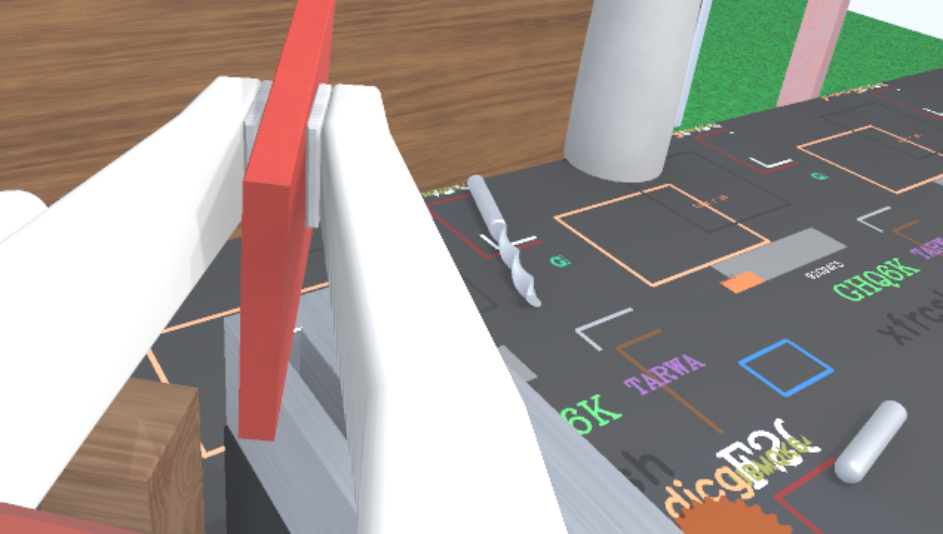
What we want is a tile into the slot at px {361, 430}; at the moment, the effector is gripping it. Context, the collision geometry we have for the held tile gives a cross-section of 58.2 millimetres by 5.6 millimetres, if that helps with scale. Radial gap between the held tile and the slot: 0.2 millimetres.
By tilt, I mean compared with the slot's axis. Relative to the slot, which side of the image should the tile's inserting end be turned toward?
Right
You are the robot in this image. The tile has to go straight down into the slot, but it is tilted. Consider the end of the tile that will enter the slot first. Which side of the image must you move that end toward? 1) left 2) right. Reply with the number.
2
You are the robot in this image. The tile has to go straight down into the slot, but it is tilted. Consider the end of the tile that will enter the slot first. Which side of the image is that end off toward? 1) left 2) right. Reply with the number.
1
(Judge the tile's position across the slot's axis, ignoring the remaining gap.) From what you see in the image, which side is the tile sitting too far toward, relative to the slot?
The left
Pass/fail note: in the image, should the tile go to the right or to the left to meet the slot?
To the right
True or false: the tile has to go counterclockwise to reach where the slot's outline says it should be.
True.
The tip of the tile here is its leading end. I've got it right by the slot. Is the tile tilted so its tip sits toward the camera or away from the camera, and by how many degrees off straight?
Tip away from the camera, 10°
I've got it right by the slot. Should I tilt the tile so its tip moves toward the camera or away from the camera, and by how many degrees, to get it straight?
Tip toward the camera, 10°
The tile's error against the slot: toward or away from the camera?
Away
